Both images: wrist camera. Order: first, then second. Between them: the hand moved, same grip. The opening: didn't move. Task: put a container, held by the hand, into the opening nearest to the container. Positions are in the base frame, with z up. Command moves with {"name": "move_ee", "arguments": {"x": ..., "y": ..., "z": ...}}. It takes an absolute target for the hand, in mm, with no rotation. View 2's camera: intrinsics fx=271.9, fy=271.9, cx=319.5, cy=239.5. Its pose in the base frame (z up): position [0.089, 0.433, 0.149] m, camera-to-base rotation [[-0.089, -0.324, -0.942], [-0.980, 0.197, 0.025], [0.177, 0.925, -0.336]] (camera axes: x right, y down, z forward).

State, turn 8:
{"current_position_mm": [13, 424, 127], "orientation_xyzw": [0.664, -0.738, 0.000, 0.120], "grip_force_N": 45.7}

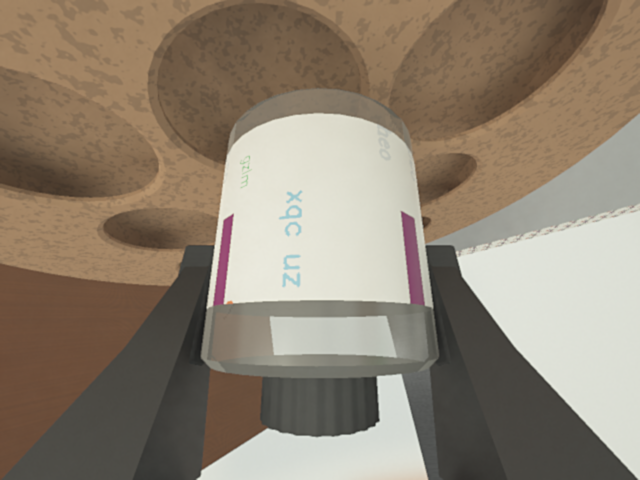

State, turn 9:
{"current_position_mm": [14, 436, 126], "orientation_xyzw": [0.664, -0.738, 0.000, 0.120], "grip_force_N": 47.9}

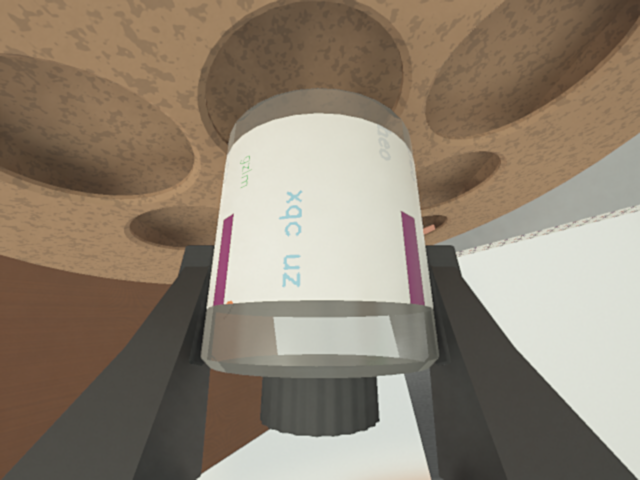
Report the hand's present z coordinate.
126 mm
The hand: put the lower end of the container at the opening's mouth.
{"name": "move_ee", "arguments": {"x": 23, "y": 437, "z": 117}}
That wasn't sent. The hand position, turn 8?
[13, 424, 127]
